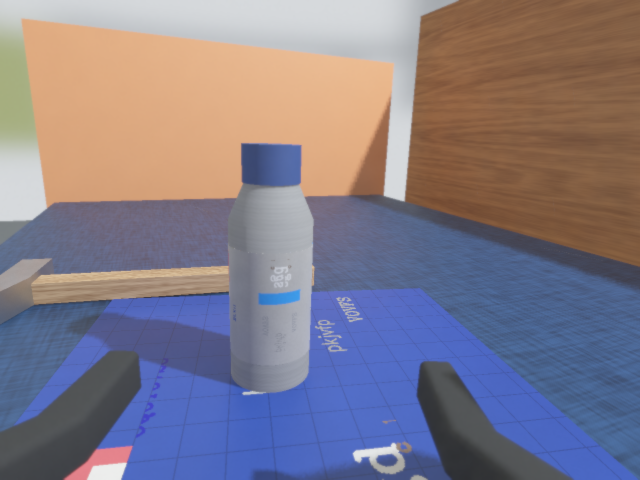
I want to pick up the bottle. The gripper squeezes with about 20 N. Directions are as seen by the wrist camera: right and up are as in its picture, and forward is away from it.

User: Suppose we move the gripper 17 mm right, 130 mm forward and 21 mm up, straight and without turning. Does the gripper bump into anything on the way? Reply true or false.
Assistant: true

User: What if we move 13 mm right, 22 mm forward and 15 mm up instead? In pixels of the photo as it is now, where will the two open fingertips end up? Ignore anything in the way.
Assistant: (203, 309) and (438, 317)

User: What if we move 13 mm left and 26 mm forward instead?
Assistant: (134, 348) and (363, 355)

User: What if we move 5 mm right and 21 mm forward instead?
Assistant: (181, 351) and (417, 359)

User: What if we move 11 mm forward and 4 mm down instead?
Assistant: (155, 373) and (409, 382)

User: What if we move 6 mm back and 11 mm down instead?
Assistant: (131, 414) and (422, 424)

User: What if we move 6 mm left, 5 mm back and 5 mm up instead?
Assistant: (112, 360) and (401, 370)

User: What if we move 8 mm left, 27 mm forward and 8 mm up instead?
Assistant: (151, 325) and (378, 332)

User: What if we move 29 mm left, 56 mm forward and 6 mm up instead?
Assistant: (131, 314) and (320, 321)
